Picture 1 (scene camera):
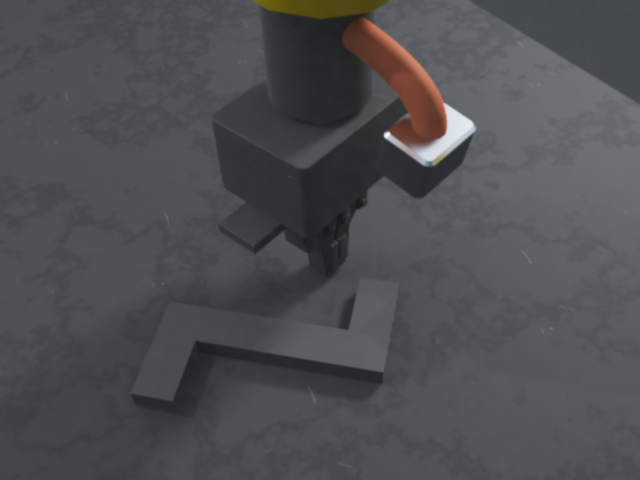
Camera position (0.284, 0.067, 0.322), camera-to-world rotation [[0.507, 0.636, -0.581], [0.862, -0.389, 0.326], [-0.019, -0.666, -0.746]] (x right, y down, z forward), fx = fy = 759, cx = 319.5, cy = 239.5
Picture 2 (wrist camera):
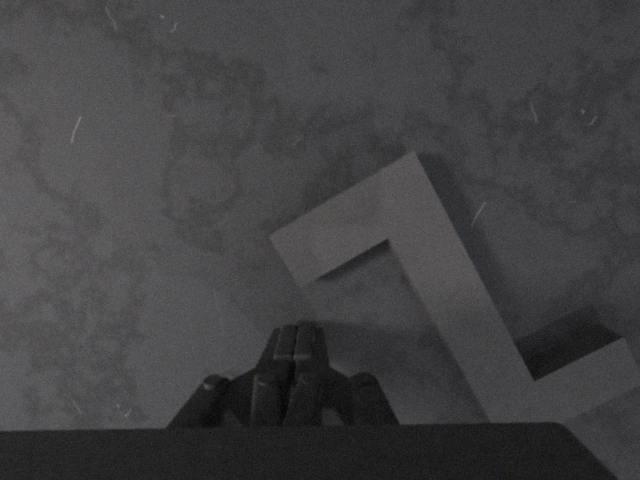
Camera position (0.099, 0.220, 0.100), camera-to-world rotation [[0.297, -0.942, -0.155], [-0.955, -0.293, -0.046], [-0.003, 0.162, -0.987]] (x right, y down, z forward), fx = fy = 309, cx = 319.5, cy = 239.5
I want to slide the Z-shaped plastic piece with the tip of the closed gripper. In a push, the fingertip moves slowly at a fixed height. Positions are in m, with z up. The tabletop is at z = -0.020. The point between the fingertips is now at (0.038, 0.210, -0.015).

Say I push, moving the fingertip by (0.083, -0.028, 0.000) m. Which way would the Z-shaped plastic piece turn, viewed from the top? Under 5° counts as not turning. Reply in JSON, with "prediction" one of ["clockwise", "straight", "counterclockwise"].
{"prediction": "clockwise"}

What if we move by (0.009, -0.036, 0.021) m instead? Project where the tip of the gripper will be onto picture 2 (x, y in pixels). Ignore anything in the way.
(406, 380)
